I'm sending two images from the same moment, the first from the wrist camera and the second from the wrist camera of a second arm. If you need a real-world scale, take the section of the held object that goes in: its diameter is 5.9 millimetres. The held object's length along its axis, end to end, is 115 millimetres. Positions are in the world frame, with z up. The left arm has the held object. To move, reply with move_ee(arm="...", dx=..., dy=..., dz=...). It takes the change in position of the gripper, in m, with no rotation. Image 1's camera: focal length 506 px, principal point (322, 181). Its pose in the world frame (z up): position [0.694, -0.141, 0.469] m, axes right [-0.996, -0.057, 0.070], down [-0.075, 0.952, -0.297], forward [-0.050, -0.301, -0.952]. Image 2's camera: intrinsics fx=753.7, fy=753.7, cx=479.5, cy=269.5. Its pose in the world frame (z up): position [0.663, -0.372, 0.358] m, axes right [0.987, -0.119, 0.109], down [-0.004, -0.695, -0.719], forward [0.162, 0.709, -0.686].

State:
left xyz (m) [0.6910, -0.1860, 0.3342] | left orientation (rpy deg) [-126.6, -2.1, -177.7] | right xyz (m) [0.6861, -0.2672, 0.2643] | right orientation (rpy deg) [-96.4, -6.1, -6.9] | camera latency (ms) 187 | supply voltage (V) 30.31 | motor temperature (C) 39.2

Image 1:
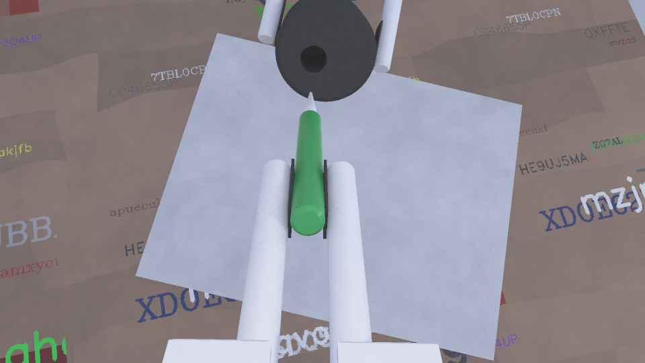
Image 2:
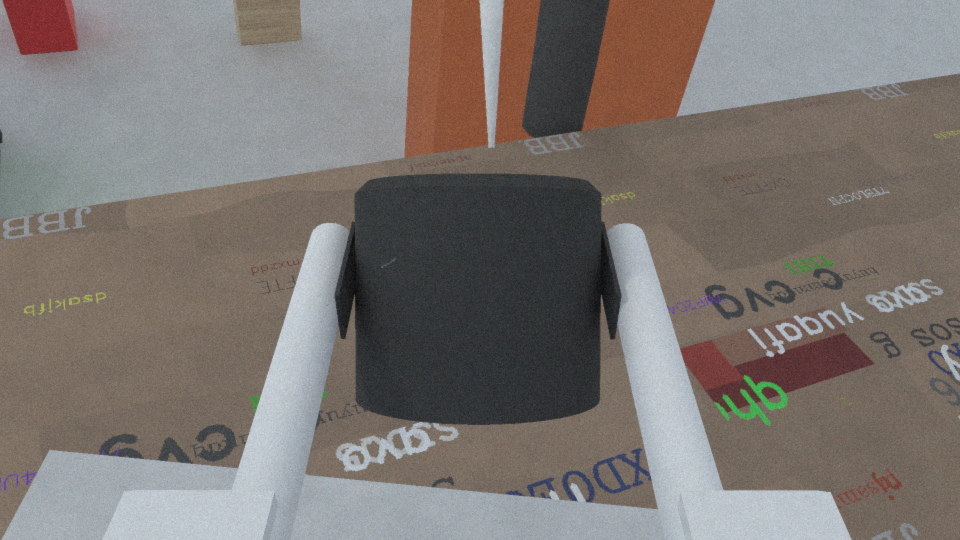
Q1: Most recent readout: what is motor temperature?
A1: 39.2 C
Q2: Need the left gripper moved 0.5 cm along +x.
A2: move_ee(arm="left", dx=0.0050, dy=0.0000, dz=0.0000)
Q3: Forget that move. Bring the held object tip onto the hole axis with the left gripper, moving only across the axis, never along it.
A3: move_ee(arm="left", dx=-0.0001, dy=-0.0097, dz=0.0087)
